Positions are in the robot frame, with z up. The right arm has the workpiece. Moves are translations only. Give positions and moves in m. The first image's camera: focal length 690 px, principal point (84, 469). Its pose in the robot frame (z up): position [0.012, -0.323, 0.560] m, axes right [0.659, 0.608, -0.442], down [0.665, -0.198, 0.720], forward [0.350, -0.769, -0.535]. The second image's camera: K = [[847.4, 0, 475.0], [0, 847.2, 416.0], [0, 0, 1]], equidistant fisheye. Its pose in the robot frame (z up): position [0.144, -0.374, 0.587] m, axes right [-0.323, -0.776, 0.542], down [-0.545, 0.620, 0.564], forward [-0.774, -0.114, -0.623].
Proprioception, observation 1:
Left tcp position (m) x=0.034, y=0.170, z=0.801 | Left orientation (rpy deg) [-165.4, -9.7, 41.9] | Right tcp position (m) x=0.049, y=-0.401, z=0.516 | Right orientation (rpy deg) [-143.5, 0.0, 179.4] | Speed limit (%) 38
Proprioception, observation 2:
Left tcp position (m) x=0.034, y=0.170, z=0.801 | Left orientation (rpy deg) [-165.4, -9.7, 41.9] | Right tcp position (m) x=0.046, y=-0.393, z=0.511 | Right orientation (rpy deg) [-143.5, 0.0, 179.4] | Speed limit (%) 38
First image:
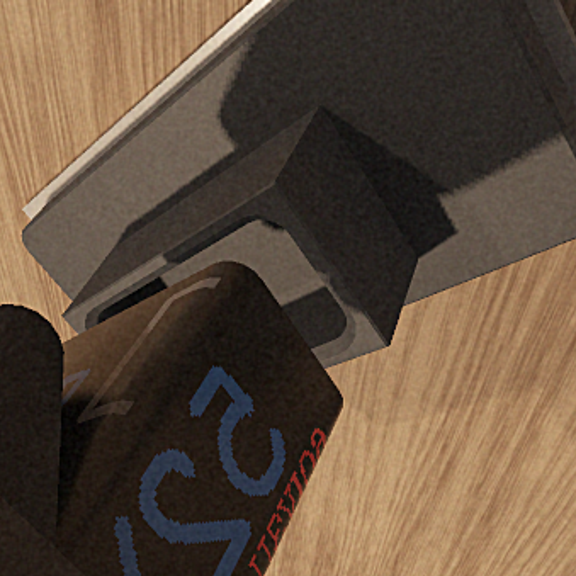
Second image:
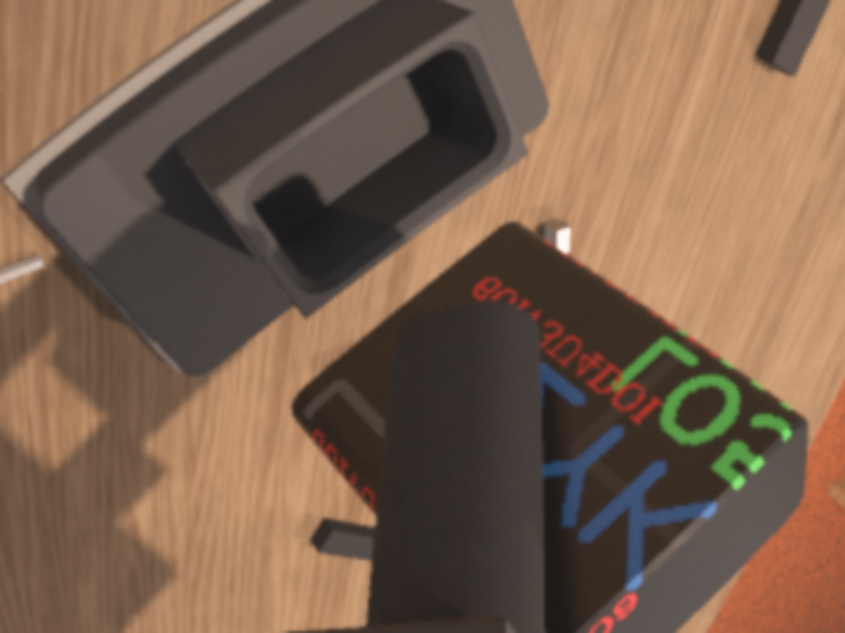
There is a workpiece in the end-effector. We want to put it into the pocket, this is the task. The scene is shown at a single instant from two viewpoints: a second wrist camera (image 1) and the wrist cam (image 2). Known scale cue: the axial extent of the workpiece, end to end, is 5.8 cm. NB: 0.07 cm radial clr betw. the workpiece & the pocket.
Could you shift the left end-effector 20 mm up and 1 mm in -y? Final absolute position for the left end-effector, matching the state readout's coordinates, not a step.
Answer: x=0.034, y=0.169, z=0.821
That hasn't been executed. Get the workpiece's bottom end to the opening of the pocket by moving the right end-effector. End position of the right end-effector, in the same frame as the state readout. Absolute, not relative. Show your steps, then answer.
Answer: Now at x=0.046, y=-0.393, z=0.511
Move by x=0.010, y=-0.017, z=-0.035
x: 0.046 + 0.010 = 0.056
y: -0.393 - 0.017 = -0.410
z: 0.511 - 0.035 = 0.476
=> x=0.056, y=-0.410, z=0.476
